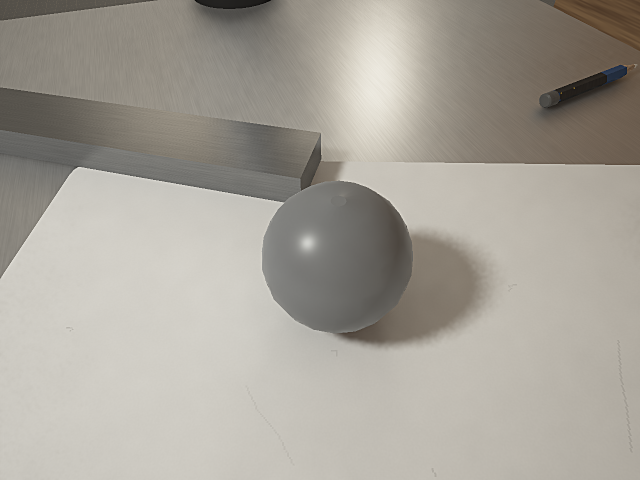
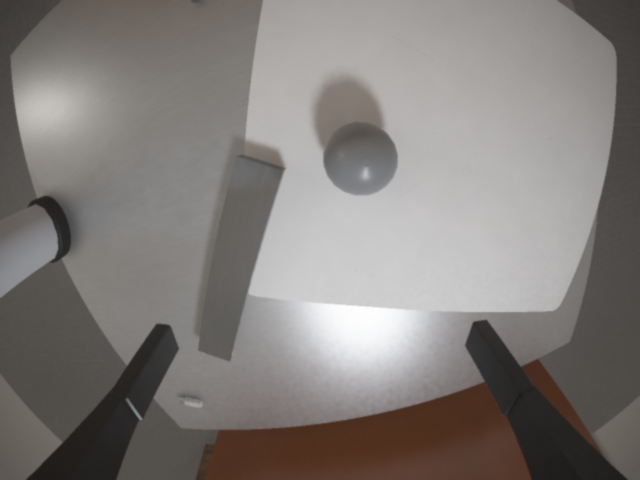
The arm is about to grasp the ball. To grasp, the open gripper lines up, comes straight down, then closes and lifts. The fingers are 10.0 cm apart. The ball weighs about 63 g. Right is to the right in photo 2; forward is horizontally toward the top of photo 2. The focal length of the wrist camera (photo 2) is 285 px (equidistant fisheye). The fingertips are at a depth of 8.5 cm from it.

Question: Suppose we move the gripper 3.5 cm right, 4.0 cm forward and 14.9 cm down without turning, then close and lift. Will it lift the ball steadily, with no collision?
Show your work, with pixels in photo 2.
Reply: Open fingertips: (300, 160) and (427, 162)
Their height above the table: 3.6 cm
Way in: clear.
The fingers overlap it by 2.2 cm from their tips.
Width at the pads: 5.5 cm
Once gripped, the pads press on it about 10° from head-on.
Weight: about 63 g
Center of mass: (360, 158), 0.1 cm horizontally from the middle of where it's gripped
The pads can hold that.
Answer: Yes.

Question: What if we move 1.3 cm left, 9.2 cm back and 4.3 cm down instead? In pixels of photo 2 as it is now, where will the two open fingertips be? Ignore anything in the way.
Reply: (224, 397) and (379, 399)

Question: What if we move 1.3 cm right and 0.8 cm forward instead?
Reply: (204, 321) and (505, 310)

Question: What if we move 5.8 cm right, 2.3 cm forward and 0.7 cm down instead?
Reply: (348, 272) and (581, 260)
